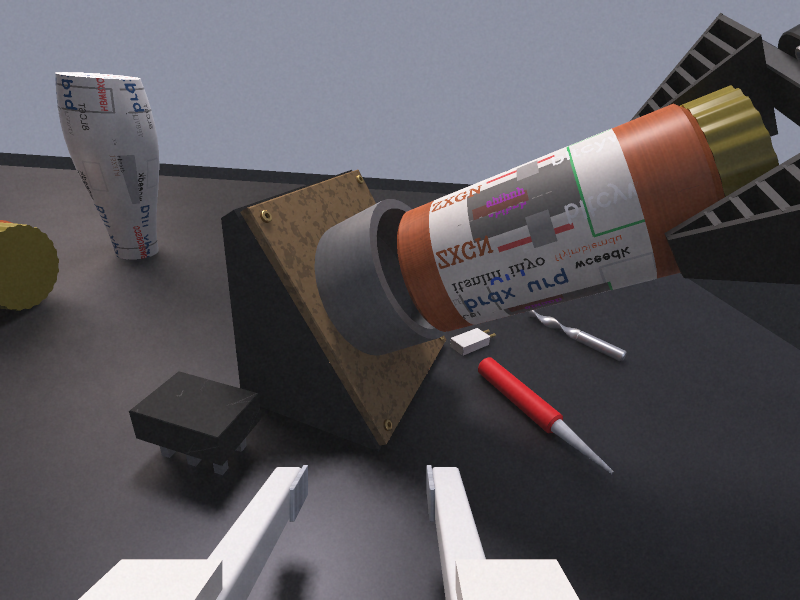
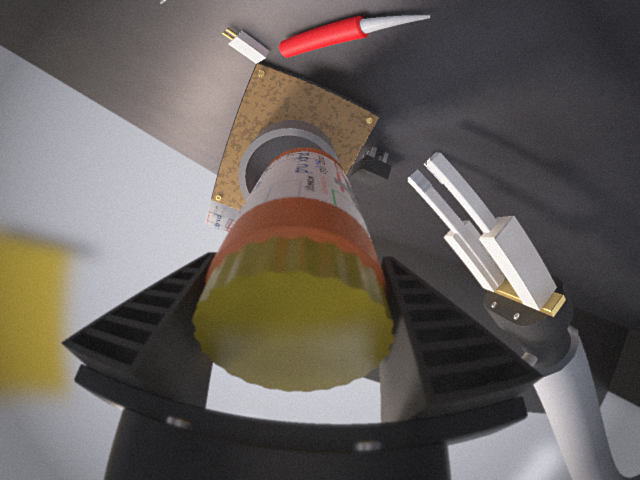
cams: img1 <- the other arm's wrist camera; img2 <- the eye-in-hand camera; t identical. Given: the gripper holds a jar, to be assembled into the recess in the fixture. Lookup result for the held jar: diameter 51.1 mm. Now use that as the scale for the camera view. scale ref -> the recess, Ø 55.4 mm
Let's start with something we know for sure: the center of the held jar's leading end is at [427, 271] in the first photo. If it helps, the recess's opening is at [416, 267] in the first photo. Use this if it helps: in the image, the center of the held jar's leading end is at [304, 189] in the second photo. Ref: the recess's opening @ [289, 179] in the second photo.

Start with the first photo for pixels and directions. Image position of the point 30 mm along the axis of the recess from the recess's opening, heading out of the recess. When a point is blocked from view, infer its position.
[478, 242]
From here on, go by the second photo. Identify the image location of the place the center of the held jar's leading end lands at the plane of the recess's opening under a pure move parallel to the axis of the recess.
[305, 183]
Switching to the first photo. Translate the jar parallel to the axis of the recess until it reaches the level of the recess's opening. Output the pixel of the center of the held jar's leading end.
[409, 278]
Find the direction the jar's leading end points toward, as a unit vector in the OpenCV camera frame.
[-0.86, 0.26, 0.43]
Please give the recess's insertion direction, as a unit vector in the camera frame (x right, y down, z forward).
[-0.81, 0.30, 0.50]
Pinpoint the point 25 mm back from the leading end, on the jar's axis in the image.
[484, 253]
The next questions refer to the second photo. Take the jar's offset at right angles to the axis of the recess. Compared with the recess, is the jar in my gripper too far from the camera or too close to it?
It's too far from the camera.
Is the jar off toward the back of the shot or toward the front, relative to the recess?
Toward the back
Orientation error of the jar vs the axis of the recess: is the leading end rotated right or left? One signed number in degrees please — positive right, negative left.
2
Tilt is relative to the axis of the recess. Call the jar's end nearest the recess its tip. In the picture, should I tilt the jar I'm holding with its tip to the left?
Yes
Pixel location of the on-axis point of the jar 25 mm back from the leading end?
[303, 206]
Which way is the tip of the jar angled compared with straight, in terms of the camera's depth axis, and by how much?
Away from the camera, 5°
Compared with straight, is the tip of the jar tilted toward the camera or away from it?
The tip is tilted 5° away from the camera.
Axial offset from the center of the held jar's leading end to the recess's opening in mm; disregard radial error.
8.5 mm
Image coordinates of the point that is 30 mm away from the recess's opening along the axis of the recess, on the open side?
[285, 201]
